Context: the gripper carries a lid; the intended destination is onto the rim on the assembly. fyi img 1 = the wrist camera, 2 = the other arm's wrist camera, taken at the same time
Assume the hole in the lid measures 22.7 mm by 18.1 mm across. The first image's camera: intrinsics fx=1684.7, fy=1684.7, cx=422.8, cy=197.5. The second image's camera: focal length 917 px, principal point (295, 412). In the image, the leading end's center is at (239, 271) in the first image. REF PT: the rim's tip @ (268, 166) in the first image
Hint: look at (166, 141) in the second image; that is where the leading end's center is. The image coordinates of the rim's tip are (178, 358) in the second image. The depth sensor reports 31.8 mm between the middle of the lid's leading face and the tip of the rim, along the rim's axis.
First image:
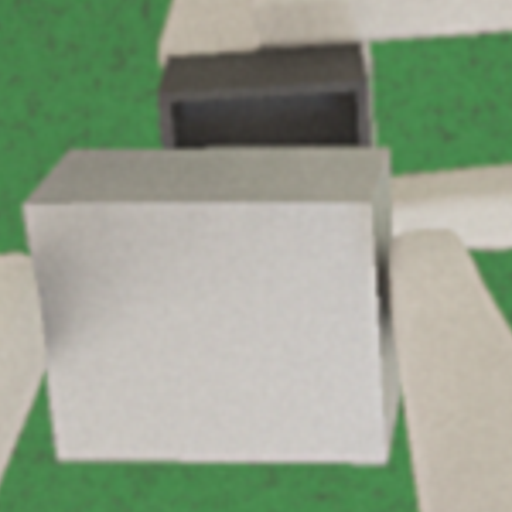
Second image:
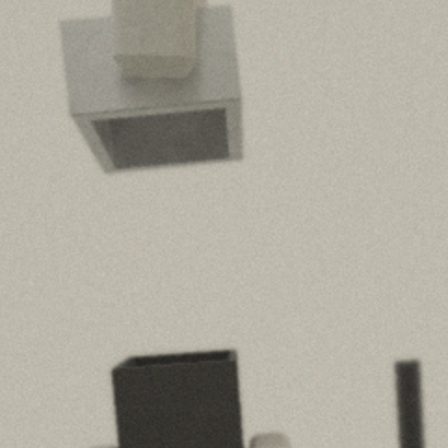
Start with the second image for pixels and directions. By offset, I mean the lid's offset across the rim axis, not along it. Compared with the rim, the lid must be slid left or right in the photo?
Left

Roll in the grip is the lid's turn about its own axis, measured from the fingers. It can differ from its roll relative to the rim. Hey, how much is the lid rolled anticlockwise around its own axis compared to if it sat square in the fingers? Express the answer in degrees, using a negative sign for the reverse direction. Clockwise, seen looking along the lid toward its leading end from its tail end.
0

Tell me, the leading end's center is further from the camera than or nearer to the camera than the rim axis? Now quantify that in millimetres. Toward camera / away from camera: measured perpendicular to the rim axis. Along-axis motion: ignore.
further, 2.2 mm

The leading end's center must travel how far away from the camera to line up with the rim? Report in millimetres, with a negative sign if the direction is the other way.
-2.2

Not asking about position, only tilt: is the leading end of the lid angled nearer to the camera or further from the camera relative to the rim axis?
nearer

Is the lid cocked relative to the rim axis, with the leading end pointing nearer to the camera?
yes

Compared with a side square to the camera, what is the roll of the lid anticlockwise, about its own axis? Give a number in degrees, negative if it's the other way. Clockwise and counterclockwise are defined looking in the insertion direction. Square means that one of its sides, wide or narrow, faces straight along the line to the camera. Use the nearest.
-3

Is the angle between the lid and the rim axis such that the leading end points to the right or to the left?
right
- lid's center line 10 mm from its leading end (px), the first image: (215, 320)
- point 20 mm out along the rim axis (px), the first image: (266, 230)
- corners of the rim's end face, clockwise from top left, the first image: (156, 93), (369, 80), (377, 236), (171, 250)
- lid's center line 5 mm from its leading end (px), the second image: (162, 107)
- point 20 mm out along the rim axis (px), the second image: (167, 222)
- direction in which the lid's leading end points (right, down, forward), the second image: [0.11, 0.99, -0.02]
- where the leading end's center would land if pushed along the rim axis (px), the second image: (184, 356)
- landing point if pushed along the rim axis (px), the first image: (247, 161)
